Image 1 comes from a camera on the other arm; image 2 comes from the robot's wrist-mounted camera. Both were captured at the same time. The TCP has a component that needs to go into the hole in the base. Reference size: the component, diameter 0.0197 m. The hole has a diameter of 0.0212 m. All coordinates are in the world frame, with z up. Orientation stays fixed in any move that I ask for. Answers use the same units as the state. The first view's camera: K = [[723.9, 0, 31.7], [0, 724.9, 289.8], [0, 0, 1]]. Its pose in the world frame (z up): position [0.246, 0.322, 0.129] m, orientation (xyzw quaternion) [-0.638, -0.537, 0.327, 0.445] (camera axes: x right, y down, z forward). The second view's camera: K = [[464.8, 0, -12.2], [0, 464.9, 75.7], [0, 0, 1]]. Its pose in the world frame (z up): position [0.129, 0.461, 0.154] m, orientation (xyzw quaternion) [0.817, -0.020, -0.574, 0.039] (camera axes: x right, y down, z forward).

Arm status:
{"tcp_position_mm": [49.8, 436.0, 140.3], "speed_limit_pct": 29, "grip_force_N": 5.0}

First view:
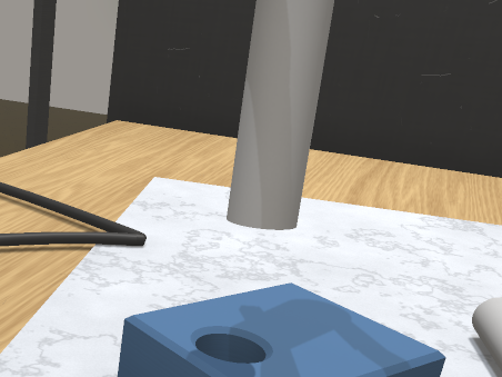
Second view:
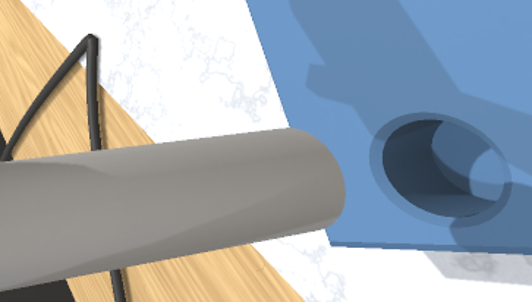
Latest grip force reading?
5.0 N
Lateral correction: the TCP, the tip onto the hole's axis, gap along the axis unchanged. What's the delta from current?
[2.4, -3.7, 0.0]
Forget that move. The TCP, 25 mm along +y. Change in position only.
[0.0, 25.0, 0.0]
